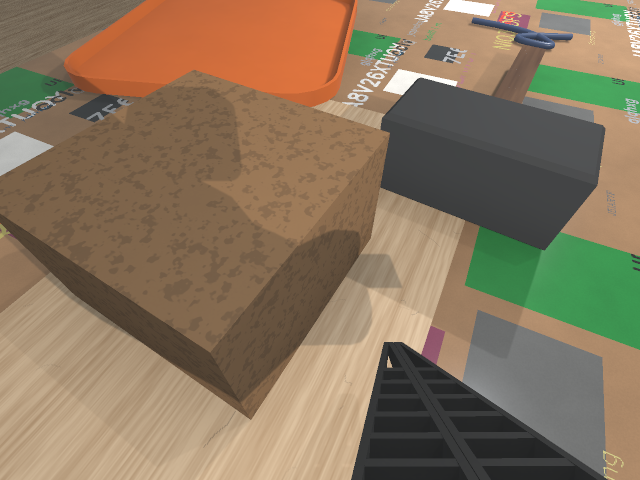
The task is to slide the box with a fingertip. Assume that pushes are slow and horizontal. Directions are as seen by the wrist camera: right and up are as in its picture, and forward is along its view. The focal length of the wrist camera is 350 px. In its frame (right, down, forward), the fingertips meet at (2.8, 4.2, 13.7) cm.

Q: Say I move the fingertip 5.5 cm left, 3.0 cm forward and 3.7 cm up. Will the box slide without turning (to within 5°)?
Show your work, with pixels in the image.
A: The push goes from (392, 347) to (264, 251).
In the image, it goes mostly left.
The center of mass is at (218, 221).
The push's line passes through the center of mass.
Pushing left, through the center of mass, slides it with almost no turn.
Answer: Yes.

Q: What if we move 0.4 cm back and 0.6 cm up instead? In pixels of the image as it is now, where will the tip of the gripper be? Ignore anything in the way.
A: (394, 335)

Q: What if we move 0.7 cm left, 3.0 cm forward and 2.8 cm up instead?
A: (365, 269)

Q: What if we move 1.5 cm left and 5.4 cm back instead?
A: (375, 417)
